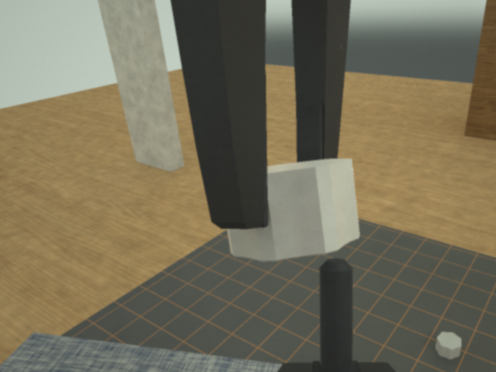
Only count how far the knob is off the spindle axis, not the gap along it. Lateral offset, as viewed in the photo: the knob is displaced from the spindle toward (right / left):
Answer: Left
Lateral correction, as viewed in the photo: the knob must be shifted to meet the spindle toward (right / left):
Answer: Right
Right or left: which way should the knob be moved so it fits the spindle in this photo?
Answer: right
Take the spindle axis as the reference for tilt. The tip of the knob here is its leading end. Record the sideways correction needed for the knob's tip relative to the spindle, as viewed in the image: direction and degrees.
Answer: Left, 6.3°
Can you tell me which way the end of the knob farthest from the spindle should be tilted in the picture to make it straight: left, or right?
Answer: Right
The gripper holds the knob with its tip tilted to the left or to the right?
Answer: The tip is tilted to the right.
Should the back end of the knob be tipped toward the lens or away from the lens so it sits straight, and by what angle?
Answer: Away from the lens, 3.4°
